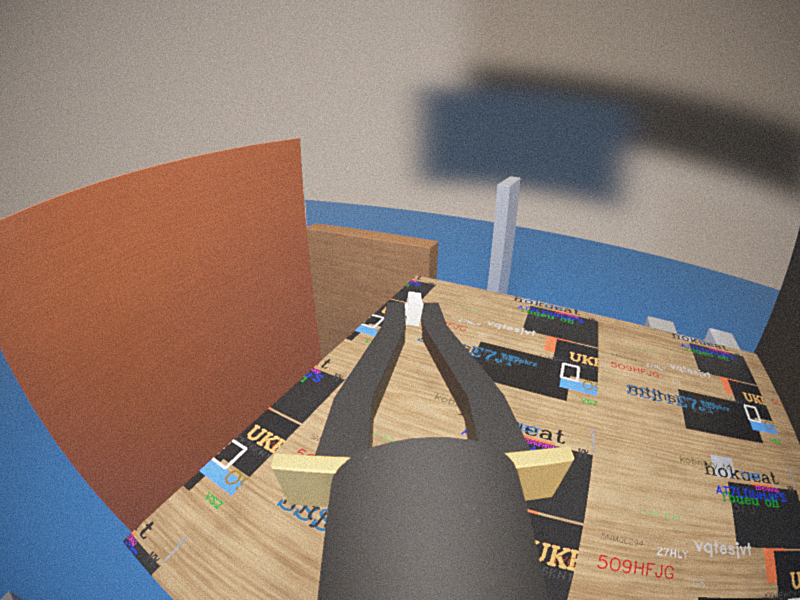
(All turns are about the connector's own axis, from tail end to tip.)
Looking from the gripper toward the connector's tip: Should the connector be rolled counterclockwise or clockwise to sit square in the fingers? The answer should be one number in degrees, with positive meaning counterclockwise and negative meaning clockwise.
9
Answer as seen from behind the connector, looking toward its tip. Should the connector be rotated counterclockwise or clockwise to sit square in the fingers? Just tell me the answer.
counterclockwise
